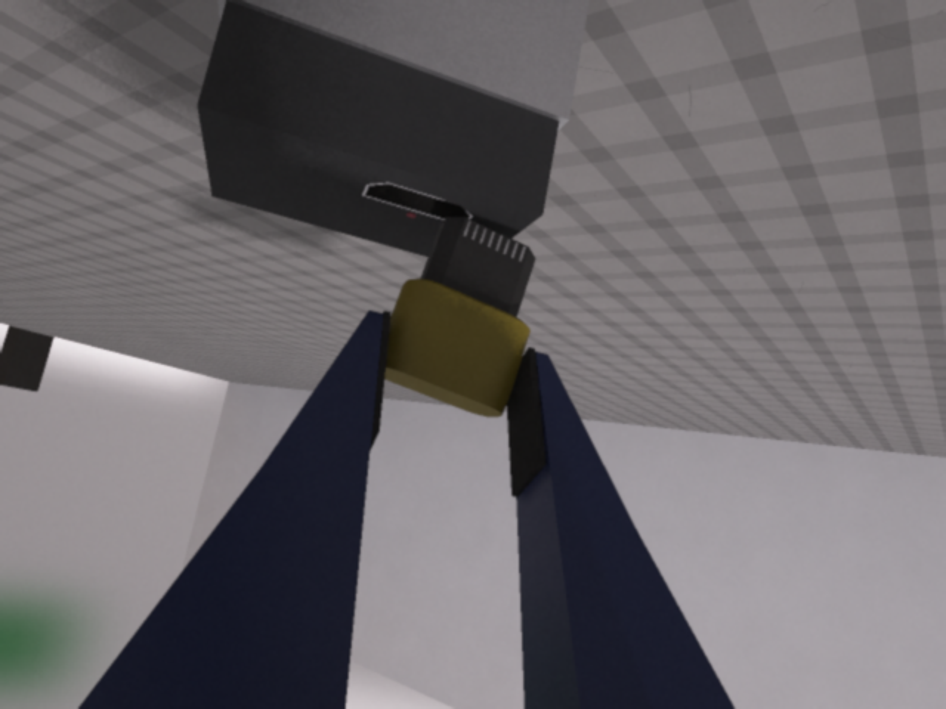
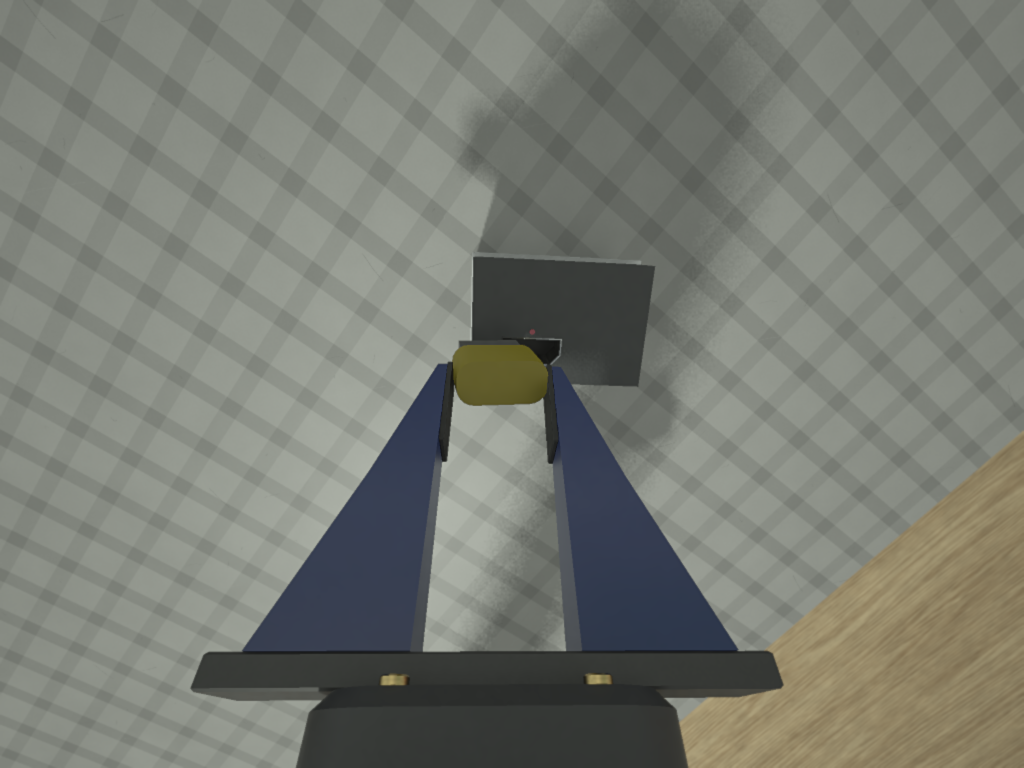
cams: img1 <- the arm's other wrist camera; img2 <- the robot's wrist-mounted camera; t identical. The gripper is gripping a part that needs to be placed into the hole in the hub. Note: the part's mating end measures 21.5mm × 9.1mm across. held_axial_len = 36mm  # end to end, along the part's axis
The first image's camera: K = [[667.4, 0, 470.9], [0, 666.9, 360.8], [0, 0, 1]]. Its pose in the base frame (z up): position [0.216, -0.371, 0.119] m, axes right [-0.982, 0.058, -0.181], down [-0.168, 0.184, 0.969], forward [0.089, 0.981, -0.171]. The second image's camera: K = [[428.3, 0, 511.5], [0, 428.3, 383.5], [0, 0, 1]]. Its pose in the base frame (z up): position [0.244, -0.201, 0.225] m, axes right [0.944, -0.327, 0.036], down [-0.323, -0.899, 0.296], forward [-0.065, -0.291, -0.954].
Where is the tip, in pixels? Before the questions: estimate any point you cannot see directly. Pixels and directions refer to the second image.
(487, 352)
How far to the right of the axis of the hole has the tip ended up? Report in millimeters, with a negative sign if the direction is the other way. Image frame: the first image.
16.3
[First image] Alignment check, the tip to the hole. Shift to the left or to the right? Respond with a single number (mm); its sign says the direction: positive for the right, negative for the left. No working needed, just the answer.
-16.3
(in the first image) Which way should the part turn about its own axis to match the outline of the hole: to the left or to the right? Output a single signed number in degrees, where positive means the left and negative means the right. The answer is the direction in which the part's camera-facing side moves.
-0.5
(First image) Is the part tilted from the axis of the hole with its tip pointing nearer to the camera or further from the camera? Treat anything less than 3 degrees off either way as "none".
Further
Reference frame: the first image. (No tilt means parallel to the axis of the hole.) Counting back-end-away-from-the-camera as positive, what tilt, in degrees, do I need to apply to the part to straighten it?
3.9 degrees
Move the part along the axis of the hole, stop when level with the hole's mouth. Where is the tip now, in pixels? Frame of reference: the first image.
(493, 224)
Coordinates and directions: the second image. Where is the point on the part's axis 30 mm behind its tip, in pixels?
(500, 377)
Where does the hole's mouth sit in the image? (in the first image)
(419, 202)
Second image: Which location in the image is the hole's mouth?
(531, 351)
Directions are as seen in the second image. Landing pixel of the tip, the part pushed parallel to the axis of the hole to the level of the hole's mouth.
(487, 350)
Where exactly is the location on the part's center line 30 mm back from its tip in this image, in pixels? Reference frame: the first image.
(446, 366)
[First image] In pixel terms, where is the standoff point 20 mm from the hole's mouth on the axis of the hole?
(400, 293)
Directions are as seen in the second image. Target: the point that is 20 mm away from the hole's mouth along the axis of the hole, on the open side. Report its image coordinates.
(535, 364)
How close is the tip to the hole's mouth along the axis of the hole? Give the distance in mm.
3.2 mm
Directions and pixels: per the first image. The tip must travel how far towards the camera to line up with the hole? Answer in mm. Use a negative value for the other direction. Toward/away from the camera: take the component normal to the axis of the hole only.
3.6
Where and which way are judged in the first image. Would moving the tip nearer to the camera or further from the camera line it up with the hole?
Nearer
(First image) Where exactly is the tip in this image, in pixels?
(490, 238)
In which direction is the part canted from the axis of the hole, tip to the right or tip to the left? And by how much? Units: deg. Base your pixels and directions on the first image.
Right, 8.1 degrees
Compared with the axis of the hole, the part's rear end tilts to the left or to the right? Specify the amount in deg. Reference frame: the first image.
Left, 8.1 degrees
